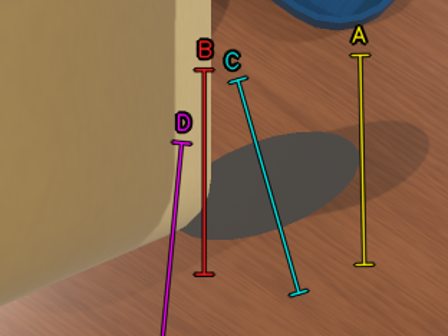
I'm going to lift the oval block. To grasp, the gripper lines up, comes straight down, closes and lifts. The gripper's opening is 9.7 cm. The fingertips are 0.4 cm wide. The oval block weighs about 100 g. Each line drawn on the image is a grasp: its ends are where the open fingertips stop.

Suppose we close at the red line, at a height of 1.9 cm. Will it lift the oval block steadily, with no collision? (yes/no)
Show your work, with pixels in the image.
Open fingertips: [204, 69] and [204, 274]
Way in: clear.
The fingers overlap it by 2.6 cm from their tips.
Width at the pads: 2.7 cm
Once gripped, the pads press on it about 25° from head-on.
Weight: about 100 g
Center of mass: [268, 185], 3.1 cm horizontally from the middle of where it's gripped
The pads can hold that.
Answer: yes
